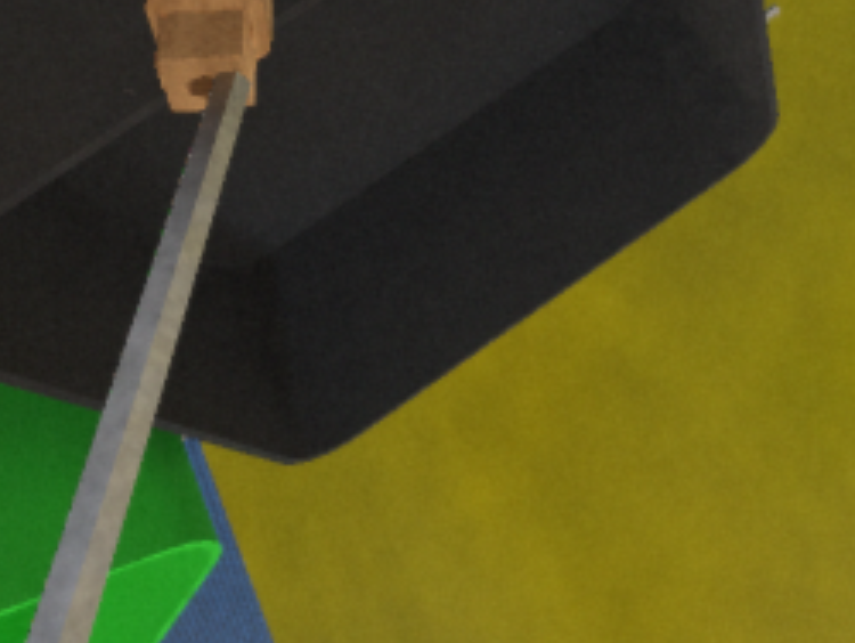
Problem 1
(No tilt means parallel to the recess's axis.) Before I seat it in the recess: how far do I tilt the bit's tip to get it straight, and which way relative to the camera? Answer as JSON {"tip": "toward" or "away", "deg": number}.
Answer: {"tip": "toward", "deg": 12.5}

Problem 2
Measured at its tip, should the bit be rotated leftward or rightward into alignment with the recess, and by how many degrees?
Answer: Leftward, 10.8°

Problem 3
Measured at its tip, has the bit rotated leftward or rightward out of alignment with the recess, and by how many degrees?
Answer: Rightward, 10.8°

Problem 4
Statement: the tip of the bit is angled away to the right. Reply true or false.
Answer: true

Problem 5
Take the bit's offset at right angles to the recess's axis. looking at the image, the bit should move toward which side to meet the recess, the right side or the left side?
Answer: the left side

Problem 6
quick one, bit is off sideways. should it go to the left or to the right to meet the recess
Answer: to the left

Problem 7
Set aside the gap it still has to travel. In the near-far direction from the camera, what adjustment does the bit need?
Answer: Move it farther from the camera.

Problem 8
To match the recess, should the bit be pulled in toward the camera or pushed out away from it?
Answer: Pushed out
